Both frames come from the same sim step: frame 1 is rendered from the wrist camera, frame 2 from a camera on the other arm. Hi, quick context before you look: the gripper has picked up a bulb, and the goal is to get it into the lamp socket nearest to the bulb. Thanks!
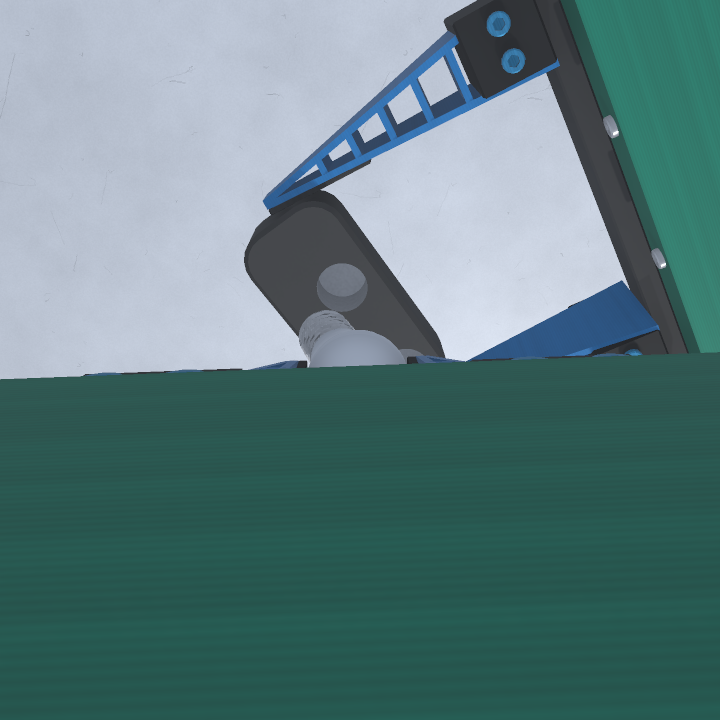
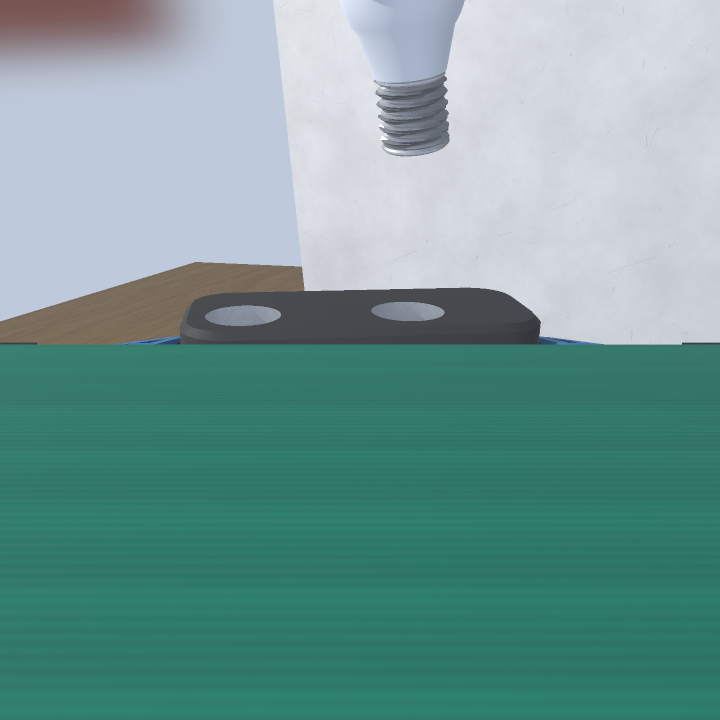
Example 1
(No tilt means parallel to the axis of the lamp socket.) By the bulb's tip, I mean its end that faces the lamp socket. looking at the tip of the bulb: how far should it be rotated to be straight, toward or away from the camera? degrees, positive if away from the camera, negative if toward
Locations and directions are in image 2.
-16°
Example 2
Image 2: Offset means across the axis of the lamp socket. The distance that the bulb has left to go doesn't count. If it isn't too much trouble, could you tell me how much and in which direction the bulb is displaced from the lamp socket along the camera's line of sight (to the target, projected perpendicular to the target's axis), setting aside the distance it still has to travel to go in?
4 mm away from the camera
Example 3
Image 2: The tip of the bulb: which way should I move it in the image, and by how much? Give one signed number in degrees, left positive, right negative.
7°
